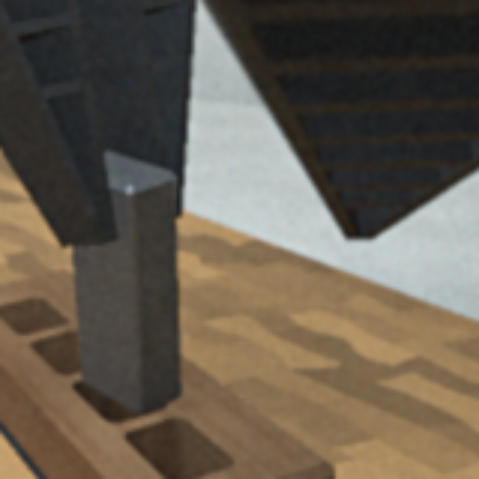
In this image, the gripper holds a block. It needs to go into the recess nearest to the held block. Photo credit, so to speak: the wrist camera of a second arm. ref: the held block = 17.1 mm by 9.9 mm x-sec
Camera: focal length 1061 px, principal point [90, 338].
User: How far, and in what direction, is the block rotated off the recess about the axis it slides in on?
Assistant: 15 degrees counterclockwise

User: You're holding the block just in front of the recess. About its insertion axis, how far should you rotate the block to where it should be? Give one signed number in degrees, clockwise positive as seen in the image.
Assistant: +15°

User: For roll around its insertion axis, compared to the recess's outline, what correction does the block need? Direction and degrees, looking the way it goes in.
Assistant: Clockwise 15°

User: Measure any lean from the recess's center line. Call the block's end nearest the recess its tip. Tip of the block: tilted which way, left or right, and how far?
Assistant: 2° to the left

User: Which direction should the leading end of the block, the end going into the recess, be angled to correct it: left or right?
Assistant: right

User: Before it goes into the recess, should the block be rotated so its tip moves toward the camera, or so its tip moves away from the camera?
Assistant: It should be rotated so its tip moves toward the camera.

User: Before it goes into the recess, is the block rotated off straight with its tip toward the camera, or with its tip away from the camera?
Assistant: It's rotated with its tip away from the camera.

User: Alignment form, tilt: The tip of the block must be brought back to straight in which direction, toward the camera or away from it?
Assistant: The tip must be brought back 4° toward the camera.

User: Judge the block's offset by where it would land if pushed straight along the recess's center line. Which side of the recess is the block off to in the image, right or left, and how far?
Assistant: Right, 2.3 mm
